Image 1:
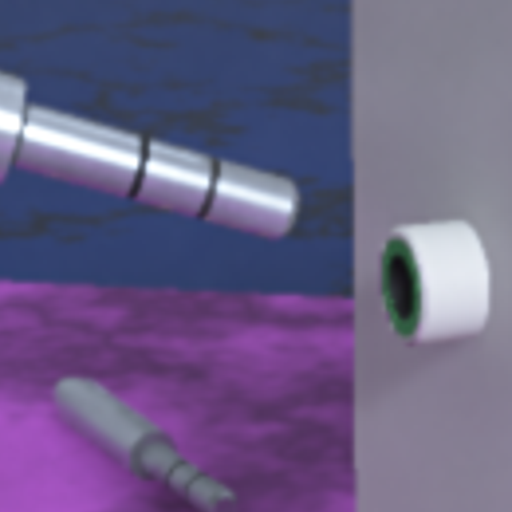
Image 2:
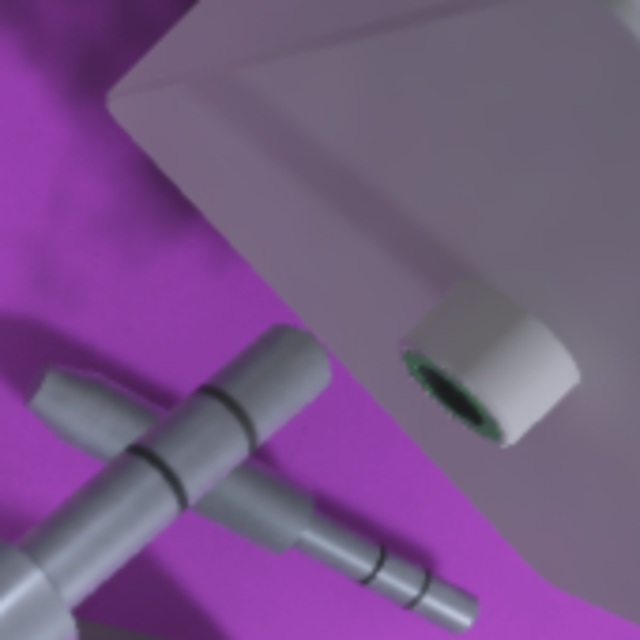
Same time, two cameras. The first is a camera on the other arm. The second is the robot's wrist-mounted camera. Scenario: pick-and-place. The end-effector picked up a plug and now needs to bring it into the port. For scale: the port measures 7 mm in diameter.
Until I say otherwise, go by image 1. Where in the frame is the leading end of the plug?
[290, 212]

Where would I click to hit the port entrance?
[401, 287]

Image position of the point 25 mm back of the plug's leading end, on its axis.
[59, 145]

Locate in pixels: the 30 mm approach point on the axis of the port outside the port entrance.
[121, 321]

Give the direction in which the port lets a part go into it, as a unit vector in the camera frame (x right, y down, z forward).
[0.90, -0.19, 0.40]

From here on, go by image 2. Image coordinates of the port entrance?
[450, 395]

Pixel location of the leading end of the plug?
[305, 349]

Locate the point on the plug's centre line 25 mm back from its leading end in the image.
[74, 548]

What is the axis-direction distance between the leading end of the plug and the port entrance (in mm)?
7.0 mm

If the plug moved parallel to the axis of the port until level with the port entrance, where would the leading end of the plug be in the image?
[372, 284]

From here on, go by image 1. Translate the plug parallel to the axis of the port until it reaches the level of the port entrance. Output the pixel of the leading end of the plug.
[352, 205]

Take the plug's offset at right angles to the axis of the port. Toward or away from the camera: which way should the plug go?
Toward the camera

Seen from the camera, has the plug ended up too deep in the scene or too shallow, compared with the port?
Too deep

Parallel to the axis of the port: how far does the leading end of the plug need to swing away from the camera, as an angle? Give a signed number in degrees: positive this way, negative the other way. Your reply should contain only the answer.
4

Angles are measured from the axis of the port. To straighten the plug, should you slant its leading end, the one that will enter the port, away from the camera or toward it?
away

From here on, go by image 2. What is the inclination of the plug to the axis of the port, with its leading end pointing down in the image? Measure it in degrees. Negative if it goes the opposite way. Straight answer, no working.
2

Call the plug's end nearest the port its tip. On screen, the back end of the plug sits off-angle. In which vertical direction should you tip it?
Down
